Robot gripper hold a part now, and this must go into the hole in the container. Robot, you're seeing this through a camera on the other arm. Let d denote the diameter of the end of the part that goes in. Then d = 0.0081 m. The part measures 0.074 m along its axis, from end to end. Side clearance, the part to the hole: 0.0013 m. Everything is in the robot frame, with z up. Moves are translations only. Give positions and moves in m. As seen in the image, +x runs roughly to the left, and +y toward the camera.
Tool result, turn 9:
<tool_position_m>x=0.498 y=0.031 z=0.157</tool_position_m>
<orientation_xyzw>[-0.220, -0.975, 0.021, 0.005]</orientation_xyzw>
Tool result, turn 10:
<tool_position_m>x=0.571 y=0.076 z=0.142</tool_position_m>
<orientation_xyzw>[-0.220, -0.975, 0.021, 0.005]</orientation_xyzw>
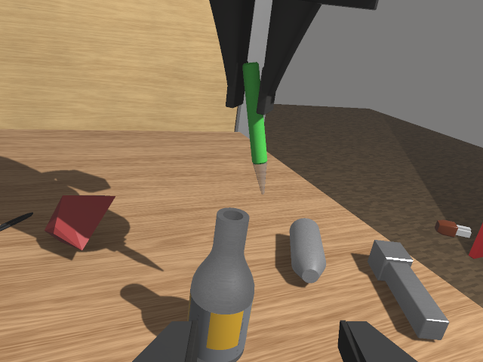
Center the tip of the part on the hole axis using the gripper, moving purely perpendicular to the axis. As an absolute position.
x=0.589 y=0.100 z=0.142
